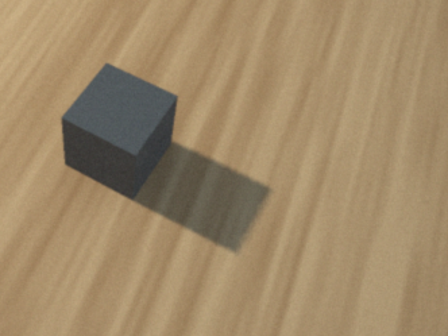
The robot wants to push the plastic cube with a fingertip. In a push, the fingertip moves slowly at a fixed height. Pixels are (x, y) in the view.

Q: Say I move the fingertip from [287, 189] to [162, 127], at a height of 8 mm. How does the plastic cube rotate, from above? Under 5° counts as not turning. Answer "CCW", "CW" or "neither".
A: CCW
